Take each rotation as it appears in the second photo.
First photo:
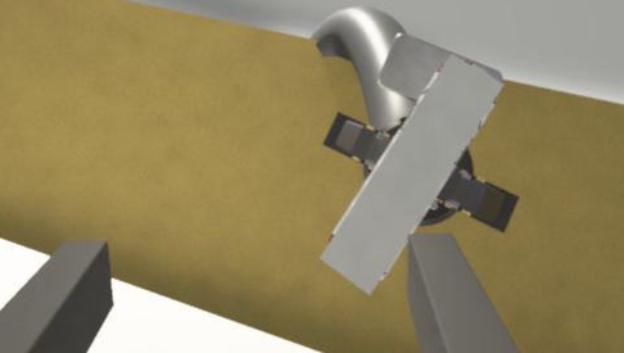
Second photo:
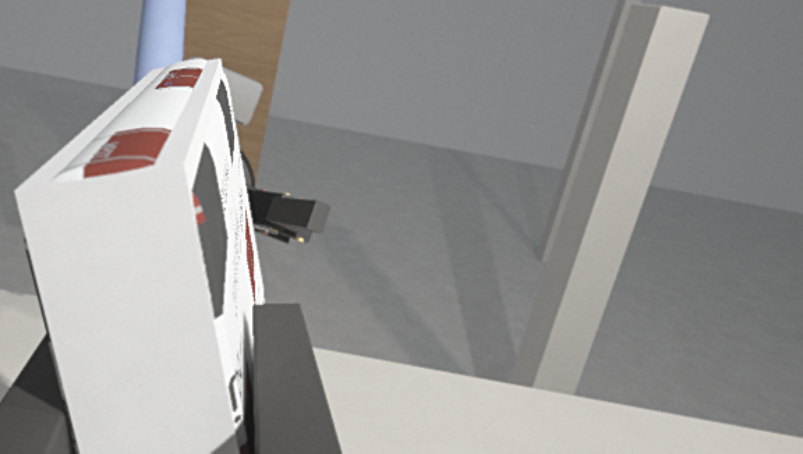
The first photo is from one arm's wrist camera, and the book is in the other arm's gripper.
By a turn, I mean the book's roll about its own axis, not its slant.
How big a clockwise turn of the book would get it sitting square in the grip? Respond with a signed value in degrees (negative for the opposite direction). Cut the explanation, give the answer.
8
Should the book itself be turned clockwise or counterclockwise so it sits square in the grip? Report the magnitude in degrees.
8° clockwise
